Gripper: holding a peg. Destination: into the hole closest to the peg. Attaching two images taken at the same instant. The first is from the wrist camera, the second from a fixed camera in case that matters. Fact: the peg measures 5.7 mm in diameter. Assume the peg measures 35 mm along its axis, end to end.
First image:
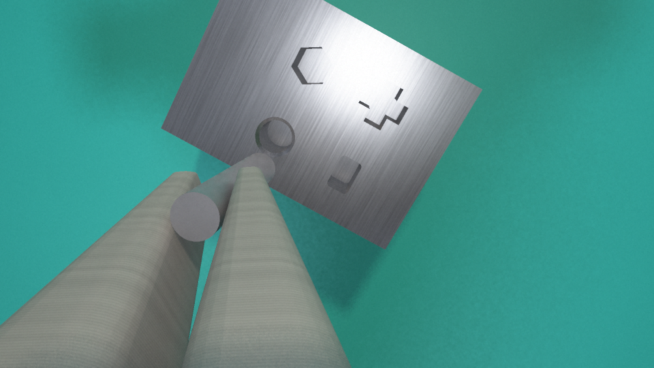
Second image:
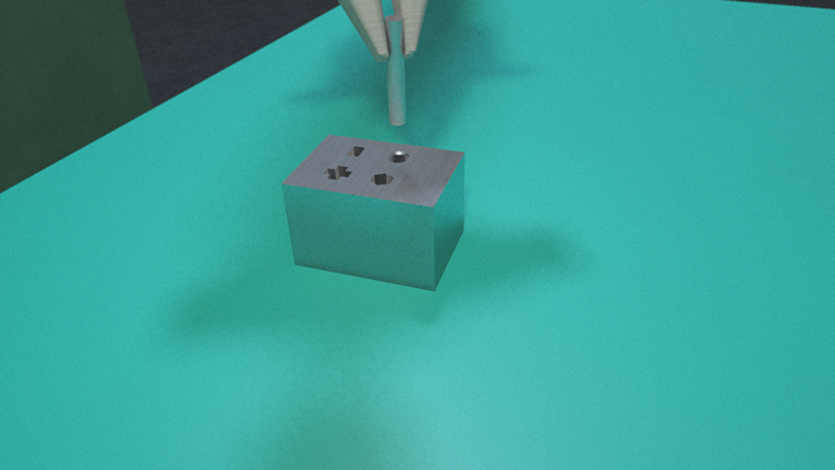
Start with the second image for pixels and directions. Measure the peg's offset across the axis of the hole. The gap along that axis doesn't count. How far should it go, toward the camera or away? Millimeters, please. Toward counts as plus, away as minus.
+4 mm
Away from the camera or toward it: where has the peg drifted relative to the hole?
Away from it
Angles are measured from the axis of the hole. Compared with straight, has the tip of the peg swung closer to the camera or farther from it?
farther
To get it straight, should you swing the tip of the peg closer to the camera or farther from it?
closer
